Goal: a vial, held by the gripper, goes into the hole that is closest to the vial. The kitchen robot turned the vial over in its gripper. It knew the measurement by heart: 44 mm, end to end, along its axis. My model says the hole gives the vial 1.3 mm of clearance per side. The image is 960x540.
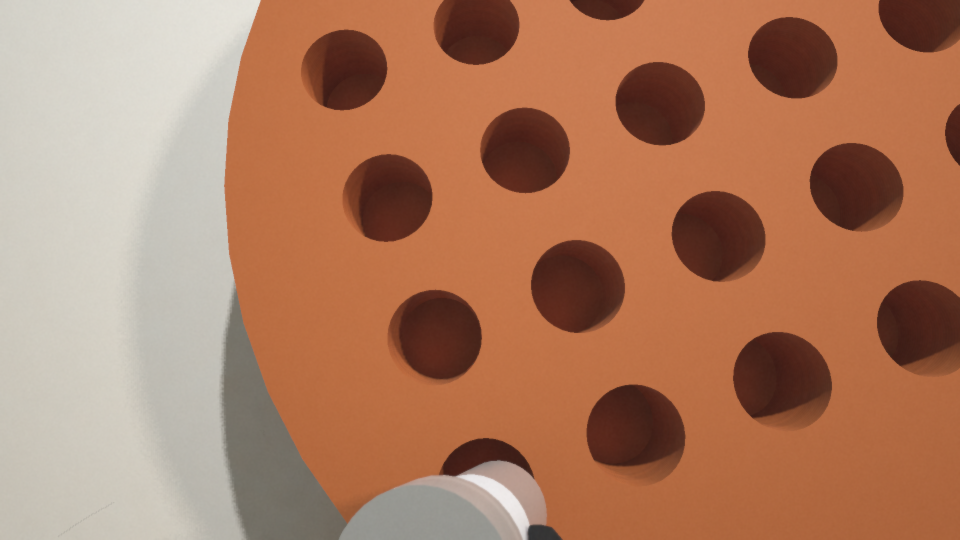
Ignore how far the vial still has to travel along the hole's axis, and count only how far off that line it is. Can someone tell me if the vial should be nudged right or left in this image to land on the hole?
It should be nudged left.
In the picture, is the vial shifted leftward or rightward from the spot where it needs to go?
It's shifted rightward.
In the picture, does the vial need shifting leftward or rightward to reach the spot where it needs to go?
It needs shifting leftward.
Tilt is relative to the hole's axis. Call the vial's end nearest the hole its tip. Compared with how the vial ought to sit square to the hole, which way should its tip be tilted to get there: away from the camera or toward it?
Toward it
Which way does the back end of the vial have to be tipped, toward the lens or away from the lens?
Away from the lens
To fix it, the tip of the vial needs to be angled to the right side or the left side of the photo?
It needs to be angled to the left side.
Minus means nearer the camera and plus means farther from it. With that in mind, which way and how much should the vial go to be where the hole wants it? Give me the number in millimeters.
-1.4 mm
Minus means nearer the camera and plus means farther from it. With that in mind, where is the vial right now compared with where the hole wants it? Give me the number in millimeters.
+1.4 mm
